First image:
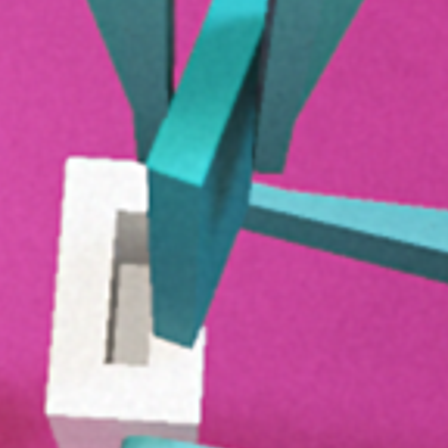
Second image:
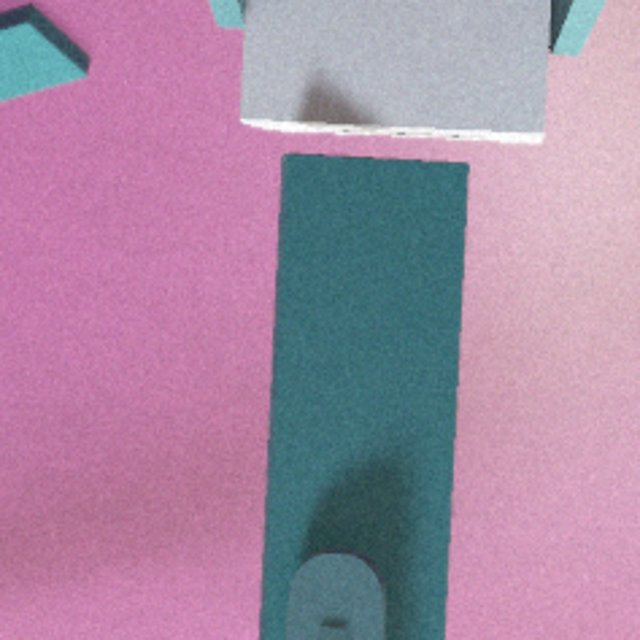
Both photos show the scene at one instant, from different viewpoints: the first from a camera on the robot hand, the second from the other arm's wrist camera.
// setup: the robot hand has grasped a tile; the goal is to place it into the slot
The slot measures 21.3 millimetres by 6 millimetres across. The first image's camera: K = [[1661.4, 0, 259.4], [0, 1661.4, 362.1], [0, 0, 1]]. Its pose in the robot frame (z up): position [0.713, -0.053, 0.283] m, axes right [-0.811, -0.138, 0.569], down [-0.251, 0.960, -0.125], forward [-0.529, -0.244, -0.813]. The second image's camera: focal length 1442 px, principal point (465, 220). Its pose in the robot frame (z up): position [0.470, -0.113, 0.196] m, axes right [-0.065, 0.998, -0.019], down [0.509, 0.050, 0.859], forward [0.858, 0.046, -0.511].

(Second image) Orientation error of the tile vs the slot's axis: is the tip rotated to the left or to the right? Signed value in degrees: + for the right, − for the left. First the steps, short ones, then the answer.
Tip at (375, 157)
30 mm back along its center line: (362, 418)
If it were straight, that would be at (362, 418)
The difference has a component of 0.0 px to the left
At about 8.71 px/mm, that's 0.0 / 8.71 = 0.0 mm
Its rear end leans asin(0.0 / 30) = 0° that way
So: 0

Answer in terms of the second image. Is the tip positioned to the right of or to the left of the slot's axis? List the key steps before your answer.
Tip at (375, 157), slot at (398, 133)
Gap along the axis ≈ 3.2 mm
Pushed straight in, it lands at (377, 129)
Its miss has a component of 21.9 px to the left
Scale that way ≈ 8.52 px/mm
Offset = 21.9 / 8.52 = 2.6 mm
So: left

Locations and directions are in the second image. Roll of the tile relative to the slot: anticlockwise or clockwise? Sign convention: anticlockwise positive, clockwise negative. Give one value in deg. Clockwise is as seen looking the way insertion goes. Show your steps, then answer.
Across its tip, its midline runs from (284, 152) to (463, 162)
Matched to the slot, that would run from (285, 153) to (466, 162)
So it's rolled about 17° clockwise
So: -17

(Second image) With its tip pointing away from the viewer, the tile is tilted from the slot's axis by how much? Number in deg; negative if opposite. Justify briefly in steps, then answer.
If it were straight, the tile would be seen about 89° from end-on
It's seen about 89° from end-on
Its rear end leans 89 - 89 = 0°
So: 0

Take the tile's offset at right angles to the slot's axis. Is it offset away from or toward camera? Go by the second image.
Toward

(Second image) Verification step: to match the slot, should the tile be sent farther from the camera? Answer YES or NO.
YES

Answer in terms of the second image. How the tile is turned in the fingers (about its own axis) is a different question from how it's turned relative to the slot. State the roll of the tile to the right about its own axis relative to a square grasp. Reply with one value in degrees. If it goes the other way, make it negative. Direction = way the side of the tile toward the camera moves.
17
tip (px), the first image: (201, 271)
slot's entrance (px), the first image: (131, 287)
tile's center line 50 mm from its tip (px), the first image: (209, 125)
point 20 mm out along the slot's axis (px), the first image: (127, 239)
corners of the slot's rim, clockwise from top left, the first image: (115, 208), (160, 211), (149, 367), (103, 364)
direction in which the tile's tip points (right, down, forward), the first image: [-0.05, 0.24, 0.97]
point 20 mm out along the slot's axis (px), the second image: (390, 298)
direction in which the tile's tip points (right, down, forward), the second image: [0.05, -1.00, -0.02]
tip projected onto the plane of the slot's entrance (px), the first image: (200, 278)

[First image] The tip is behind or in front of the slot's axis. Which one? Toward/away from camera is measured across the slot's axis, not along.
behind
